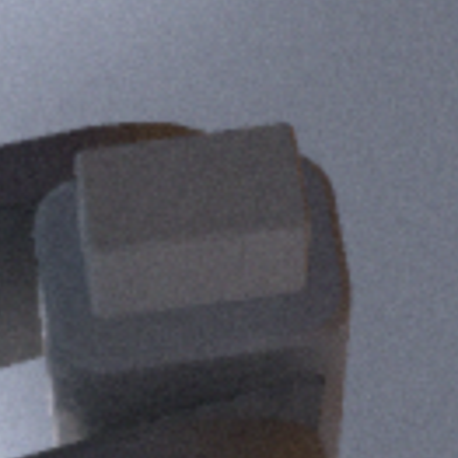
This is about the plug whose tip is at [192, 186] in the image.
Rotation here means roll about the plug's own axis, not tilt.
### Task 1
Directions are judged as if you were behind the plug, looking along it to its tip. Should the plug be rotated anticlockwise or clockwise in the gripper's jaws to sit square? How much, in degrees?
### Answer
Clockwise, 8°
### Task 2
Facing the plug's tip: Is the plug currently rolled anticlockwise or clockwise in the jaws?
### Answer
Clockwise
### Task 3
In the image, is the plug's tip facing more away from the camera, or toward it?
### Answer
Toward
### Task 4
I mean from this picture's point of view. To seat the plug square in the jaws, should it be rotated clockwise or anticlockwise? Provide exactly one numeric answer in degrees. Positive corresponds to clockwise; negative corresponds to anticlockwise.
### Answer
-8
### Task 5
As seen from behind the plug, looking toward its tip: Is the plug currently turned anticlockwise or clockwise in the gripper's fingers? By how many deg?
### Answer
Anticlockwise, 8°
